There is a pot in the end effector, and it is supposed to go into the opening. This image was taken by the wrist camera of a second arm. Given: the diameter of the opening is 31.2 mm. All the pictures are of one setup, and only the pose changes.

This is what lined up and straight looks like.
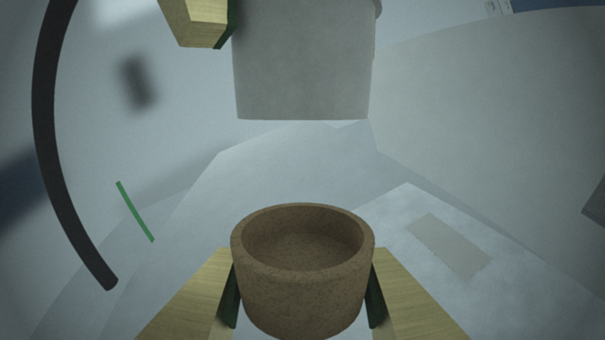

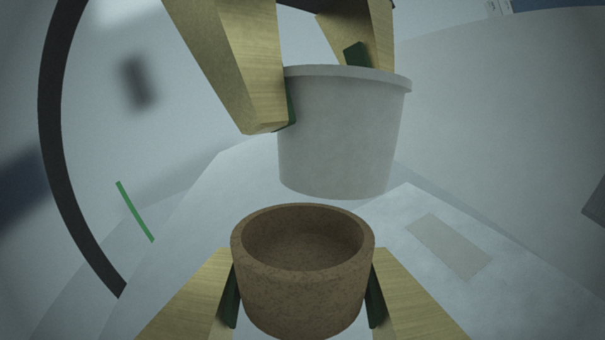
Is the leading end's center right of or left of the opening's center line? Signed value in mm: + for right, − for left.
7.6
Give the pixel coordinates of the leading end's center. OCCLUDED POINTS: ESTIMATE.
[333, 178]
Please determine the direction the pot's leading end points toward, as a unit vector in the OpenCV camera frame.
[-0.05, 0.96, 0.28]
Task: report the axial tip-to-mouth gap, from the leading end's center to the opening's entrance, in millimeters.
12.0 mm
